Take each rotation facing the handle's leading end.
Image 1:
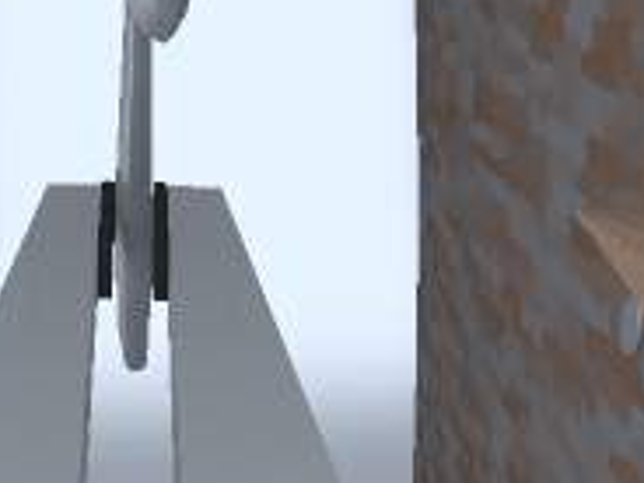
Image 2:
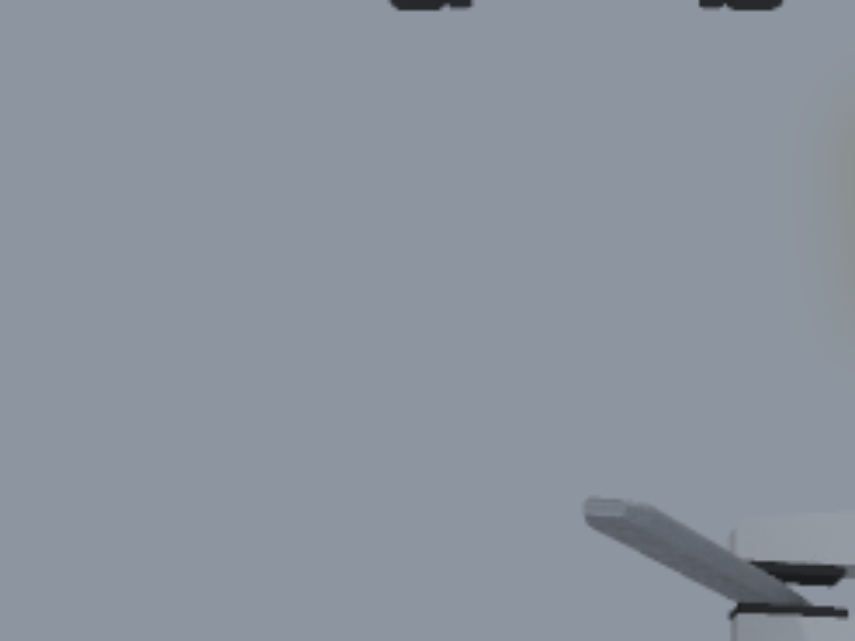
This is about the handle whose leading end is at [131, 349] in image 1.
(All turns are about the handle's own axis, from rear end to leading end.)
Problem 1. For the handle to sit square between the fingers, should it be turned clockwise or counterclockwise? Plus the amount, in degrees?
10° counterclockwise
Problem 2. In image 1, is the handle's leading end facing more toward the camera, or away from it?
Away
